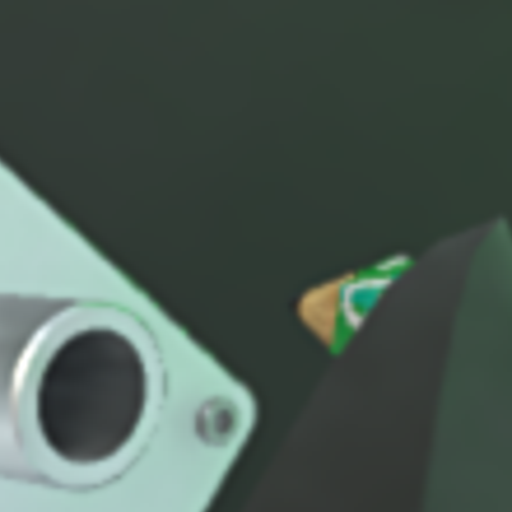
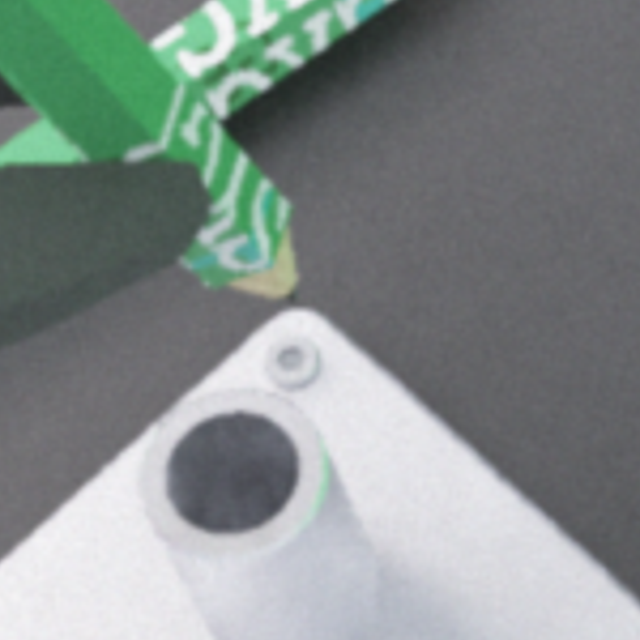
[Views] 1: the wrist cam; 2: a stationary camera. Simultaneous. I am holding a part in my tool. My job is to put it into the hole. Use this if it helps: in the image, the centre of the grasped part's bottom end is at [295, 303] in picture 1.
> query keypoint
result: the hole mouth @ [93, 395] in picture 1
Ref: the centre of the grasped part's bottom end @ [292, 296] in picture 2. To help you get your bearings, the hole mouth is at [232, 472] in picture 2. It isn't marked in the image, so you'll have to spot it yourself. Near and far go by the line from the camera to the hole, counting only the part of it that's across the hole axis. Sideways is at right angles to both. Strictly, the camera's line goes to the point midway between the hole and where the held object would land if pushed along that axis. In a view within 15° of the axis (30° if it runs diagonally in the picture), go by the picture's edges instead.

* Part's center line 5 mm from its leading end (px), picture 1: [324, 310]
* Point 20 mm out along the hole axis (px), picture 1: [230, 414]
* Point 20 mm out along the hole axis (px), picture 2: [184, 376]
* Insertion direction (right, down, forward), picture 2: [0.01, 0.41, 0.91]
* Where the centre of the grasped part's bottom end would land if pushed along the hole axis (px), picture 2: [335, 390]
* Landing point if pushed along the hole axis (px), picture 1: [164, 293]

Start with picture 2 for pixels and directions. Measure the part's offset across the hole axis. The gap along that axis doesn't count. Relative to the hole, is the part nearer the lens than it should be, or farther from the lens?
Farther

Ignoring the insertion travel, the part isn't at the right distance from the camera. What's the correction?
Bring it closer to the camera.

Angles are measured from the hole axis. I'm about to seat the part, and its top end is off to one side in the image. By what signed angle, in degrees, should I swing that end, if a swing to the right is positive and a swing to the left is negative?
9°

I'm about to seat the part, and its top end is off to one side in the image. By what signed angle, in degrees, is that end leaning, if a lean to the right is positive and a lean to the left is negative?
-9°

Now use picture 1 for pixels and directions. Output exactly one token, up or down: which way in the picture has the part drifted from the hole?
up

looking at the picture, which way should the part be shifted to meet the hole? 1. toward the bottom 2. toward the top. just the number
1
